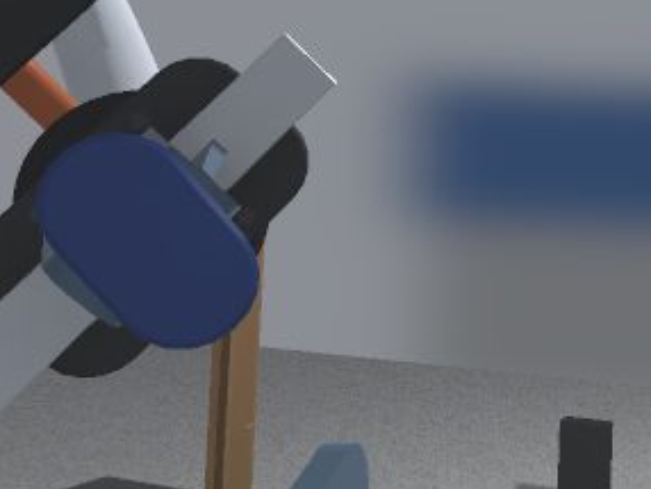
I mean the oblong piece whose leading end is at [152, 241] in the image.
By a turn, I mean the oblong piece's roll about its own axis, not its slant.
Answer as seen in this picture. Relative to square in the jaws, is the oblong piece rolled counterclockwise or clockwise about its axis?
Clockwise
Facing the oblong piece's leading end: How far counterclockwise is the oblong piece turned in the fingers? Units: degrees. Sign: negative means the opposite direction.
-7
